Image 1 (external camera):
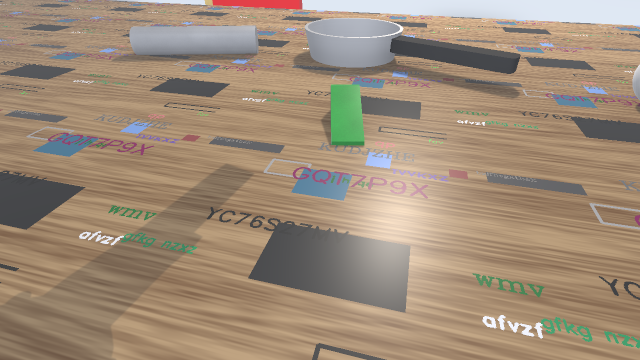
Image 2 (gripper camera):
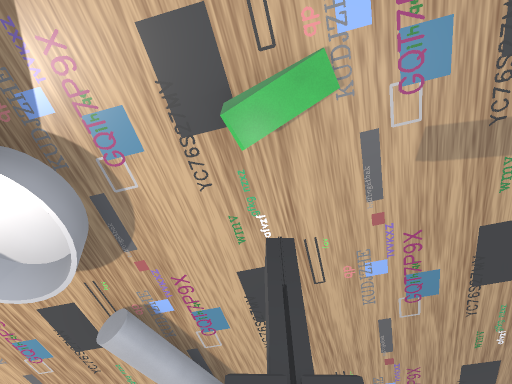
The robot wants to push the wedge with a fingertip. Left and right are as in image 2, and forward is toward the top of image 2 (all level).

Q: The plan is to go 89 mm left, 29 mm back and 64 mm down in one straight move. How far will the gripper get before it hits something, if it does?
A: All the way
